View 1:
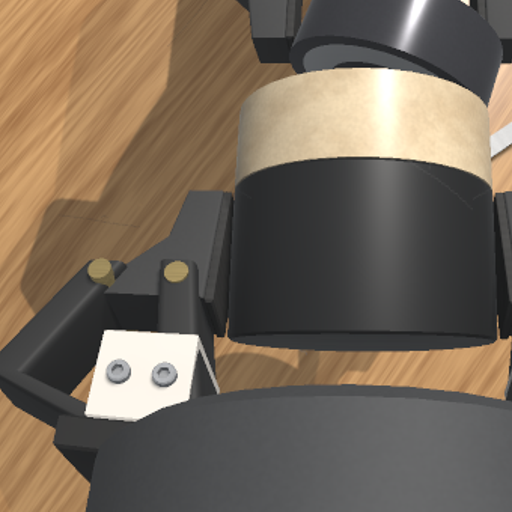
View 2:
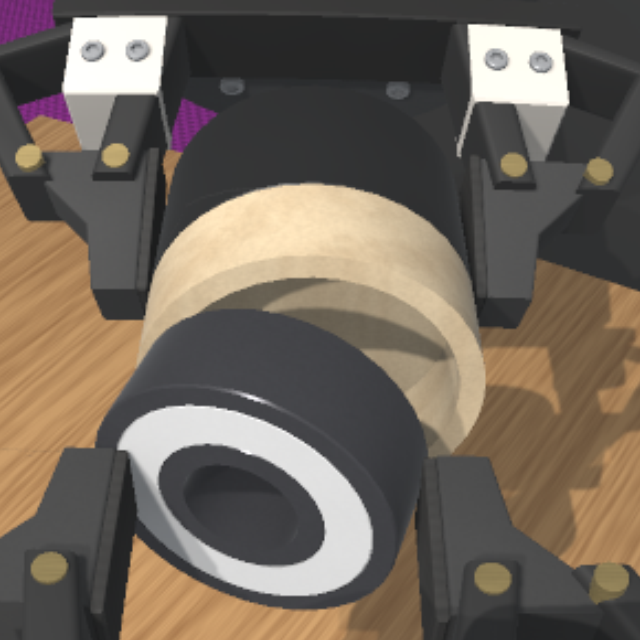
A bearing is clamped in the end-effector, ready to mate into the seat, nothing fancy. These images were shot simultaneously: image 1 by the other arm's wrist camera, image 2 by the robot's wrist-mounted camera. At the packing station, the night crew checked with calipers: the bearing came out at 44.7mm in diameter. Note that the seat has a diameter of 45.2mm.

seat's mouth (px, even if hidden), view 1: (364, 121)
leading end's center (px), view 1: (385, 90)
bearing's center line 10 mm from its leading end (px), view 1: (399, 50)
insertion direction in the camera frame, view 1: [0.00, 0.95, -0.33]
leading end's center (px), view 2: (279, 430)
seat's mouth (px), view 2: (310, 393)
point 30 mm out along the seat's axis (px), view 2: (308, 556)
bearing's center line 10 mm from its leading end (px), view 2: (255, 479)
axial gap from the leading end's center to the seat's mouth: 7.4 mm
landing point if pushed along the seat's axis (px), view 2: (281, 394)
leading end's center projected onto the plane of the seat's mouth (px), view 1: (385, 121)
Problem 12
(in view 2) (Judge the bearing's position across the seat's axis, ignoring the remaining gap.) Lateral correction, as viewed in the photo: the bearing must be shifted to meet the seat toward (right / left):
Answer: Right
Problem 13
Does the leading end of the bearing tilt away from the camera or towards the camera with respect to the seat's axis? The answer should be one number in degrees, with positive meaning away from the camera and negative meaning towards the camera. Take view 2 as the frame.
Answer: 1.2
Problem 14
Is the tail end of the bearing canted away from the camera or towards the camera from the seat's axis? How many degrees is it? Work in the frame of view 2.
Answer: 1.2° towards
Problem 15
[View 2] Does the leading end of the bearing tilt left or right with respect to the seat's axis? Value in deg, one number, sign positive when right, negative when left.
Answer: 18.5
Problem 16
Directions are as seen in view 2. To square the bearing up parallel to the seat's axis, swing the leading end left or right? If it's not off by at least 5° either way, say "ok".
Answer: left
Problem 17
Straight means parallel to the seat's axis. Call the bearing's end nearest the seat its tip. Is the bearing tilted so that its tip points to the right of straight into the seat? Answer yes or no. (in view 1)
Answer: no
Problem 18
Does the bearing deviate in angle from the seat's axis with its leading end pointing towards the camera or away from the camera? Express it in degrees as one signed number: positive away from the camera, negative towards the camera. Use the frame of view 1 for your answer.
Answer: 1.4
